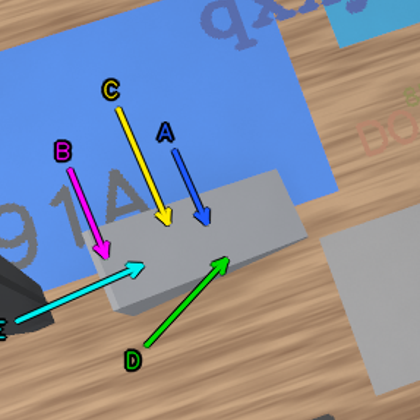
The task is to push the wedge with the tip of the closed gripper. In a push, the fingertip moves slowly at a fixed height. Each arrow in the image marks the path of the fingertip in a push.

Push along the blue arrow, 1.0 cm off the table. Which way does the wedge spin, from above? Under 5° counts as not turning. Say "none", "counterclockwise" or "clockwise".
clockwise
